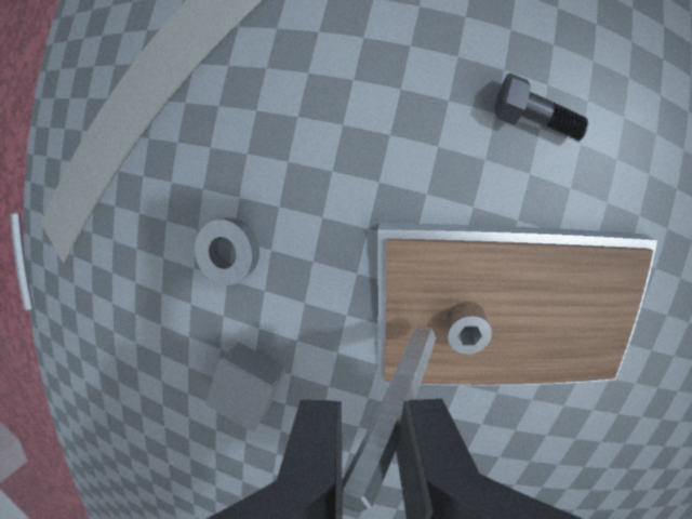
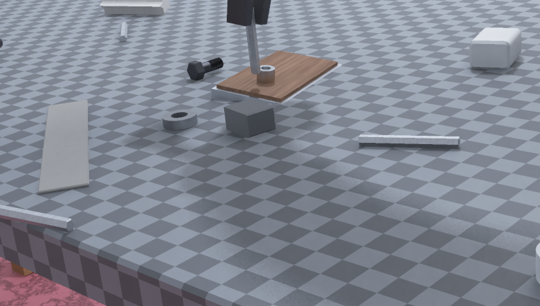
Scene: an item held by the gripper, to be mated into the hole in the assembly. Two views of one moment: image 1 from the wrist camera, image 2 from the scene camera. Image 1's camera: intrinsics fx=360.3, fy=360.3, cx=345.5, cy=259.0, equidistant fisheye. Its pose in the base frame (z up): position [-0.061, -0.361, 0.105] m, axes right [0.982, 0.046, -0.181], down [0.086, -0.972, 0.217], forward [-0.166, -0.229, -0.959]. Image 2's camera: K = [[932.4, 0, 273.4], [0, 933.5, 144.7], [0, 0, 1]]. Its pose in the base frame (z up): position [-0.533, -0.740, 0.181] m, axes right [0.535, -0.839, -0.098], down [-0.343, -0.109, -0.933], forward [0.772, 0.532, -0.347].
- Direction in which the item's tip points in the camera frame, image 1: [0.38, -0.32, 0.87]
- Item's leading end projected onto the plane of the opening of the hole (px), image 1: (424, 333)
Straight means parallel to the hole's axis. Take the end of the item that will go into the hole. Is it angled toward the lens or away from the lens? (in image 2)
Away from the lens
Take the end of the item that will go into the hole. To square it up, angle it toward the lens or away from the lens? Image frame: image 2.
Toward the lens
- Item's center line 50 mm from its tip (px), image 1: (360, 484)
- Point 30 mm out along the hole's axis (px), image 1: (485, 412)
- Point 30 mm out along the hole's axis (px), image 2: (266, 24)
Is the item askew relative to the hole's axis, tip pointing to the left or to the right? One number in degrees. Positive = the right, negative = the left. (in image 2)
6.3
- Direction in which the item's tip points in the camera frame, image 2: [0.09, 0.82, 0.56]
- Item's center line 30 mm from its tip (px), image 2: (251, 31)
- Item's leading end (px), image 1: (424, 334)
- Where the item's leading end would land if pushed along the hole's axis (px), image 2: (255, 73)
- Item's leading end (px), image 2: (255, 72)
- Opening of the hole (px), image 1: (470, 335)
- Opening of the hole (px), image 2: (265, 68)
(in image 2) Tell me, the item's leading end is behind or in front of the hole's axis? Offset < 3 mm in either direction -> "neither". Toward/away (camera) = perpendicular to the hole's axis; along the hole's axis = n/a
In front
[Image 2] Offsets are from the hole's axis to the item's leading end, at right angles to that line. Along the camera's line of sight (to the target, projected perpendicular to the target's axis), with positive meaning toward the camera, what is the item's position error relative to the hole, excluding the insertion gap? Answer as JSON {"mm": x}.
{"mm": 10.8}
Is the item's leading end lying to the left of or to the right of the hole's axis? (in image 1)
Left
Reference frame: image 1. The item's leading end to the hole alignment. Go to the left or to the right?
Right
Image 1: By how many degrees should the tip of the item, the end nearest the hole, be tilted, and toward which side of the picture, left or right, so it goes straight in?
11.4° to the left
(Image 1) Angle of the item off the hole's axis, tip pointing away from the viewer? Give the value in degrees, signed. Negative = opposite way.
3.0
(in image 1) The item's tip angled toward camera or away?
away
